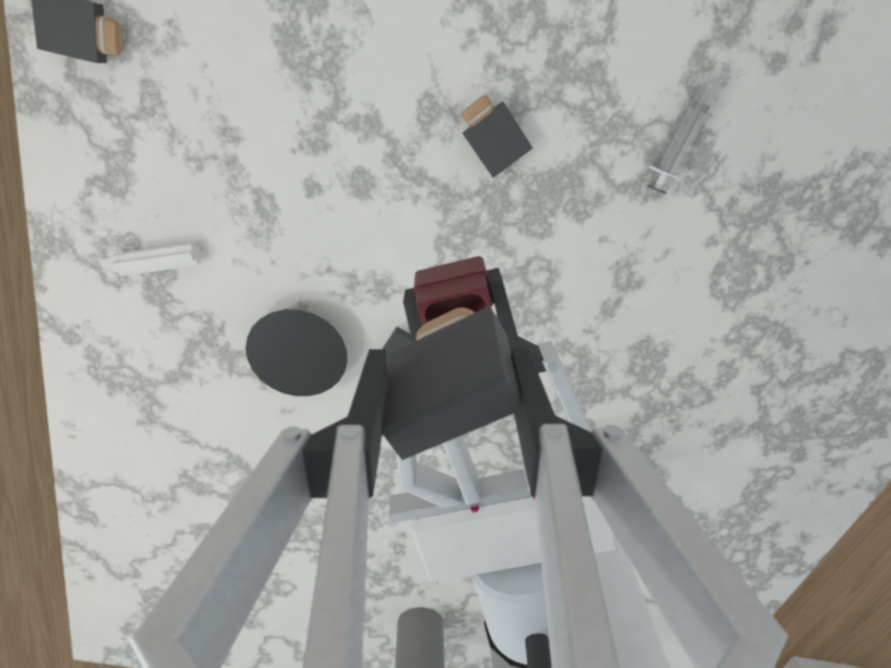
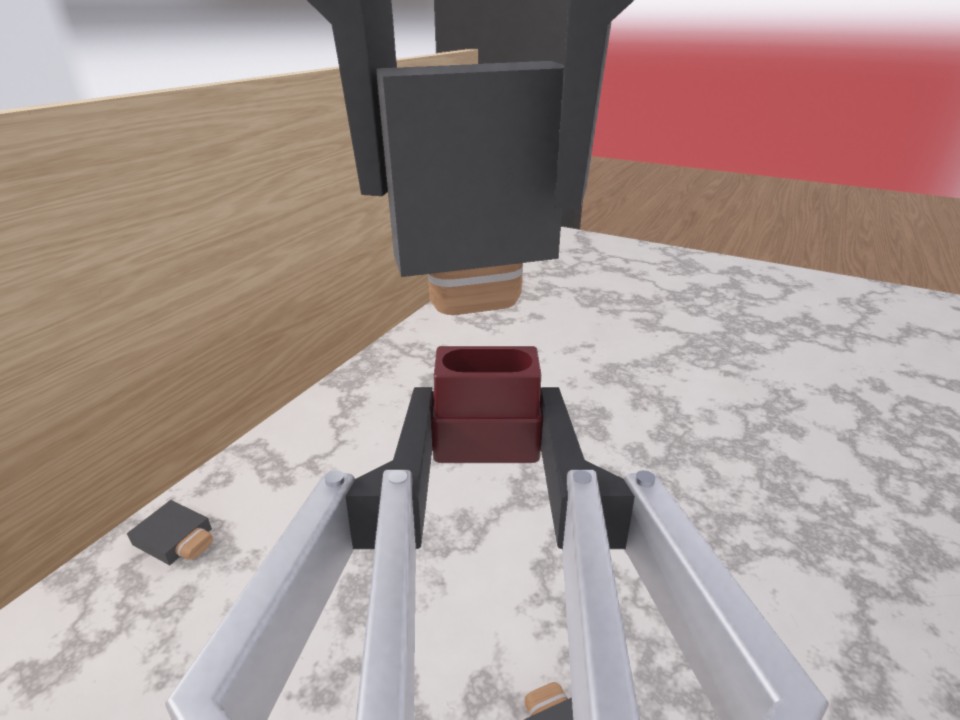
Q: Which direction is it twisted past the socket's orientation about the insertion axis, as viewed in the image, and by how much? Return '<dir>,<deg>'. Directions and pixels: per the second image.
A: counterclockwise,14.2
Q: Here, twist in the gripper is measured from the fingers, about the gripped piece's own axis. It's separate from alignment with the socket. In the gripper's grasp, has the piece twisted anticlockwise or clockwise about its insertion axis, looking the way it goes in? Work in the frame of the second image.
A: Anticlockwise
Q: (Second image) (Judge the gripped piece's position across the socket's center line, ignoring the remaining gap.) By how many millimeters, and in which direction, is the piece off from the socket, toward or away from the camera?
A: 2.6 mm away from the camera
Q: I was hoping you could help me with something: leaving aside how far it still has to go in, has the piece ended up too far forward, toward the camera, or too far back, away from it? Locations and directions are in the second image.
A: back
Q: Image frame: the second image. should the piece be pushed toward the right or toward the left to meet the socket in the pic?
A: toward the right
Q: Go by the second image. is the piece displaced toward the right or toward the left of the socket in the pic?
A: toward the left
